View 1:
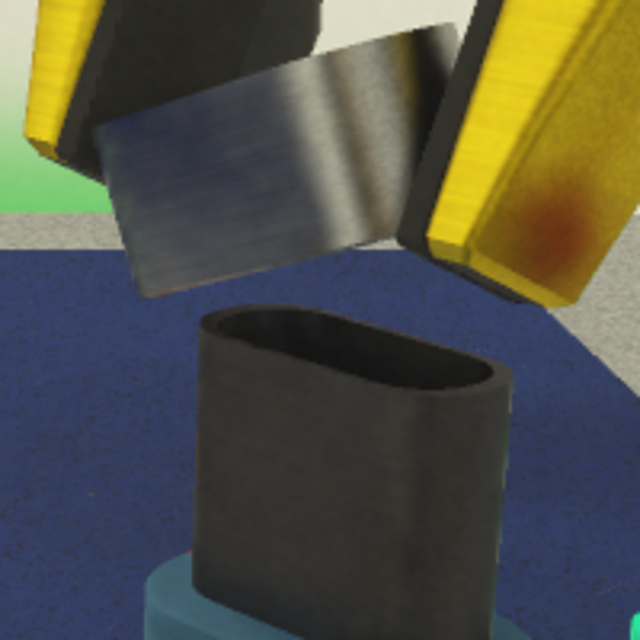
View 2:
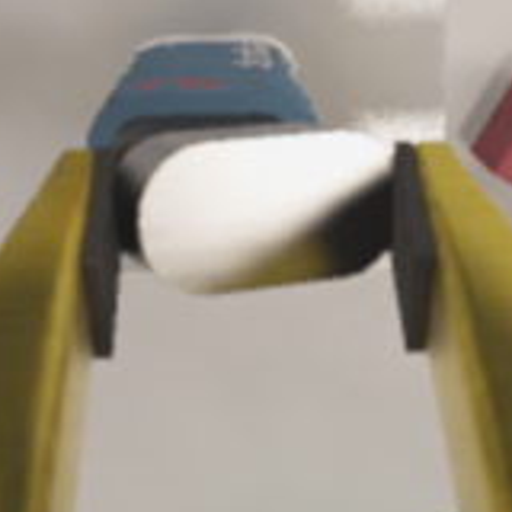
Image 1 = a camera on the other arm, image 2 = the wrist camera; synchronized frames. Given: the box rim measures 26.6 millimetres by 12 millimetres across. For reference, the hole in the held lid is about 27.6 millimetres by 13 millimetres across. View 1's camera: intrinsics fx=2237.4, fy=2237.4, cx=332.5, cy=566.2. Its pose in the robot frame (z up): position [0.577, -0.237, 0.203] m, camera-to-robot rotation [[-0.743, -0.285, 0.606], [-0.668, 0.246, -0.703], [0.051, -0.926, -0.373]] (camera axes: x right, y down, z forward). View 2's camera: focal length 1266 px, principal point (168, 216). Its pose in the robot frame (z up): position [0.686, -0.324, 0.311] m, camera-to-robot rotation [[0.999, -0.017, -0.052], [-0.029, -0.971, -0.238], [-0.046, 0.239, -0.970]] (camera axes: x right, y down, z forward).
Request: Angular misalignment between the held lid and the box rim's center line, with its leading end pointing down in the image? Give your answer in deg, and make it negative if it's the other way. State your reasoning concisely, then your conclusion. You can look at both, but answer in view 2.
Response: Leading end at (233, 196)
10 mm back along its center line: (265, 209)
If it were straight, that would be at (233, 216)
The difference has a component of 6.0 px up in the image
At about 8.64 px/mm, that's 6.0 / 8.64 = 0.7 mm
Its tail end leans asin(0.7 / 10) = 4° that way, so its leading end points down in the image
Answer: 4
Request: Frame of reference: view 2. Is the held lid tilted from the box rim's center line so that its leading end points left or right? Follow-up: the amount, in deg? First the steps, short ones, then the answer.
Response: Leading end at (233, 196)
10 mm back along its center line: (265, 209)
If it were straight, that would be at (233, 216)
The difference has a component of 32.2 px right
At about 8.91 px/mm, that's 32.2 / 8.91 = 3.6 mm
Its tail end leans asin(3.6 / 10) = 21° that way, so its leading end points left
Answer: 21° left
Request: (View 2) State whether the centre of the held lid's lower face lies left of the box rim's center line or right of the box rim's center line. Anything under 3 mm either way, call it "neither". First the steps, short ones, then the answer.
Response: Leading end at (233, 196), box rim at (200, 188)
Gap along the axis ≈ 6.3 mm
Pushed straight on, it lands at (233, 185)
Its miss has a component of 32.0 px right
Scale that way ≈ 8.01 px/mm
Offset = 32.0 / 8.01 = 4.0 mm
Answer: right
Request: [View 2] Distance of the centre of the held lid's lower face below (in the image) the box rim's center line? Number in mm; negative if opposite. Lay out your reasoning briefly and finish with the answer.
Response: Leading end at (233, 196), box rim at (200, 188)
Gap along the axis ≈ 6.3 mm
Pushed straight on, it lands at (233, 185)
Its miss has a component of 3.2 px up in the image
Scale that way ≈ 7.82 px/mm
Offset = 3.2 / 7.82 = 0.4 mm
Answer: -0.4
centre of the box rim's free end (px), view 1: (352, 347)
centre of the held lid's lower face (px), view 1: (313, 253)
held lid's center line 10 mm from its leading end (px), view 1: (278, 120)
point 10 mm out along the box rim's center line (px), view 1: (359, 214)
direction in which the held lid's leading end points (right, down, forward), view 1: [0.26, 0.95, 0.17]
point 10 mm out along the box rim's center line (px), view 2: (199, 207)
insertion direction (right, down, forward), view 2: [0.05, -0.24, 0.97]
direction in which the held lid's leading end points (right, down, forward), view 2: [-0.32, -0.16, 0.93]
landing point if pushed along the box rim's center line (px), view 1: (309, 335)
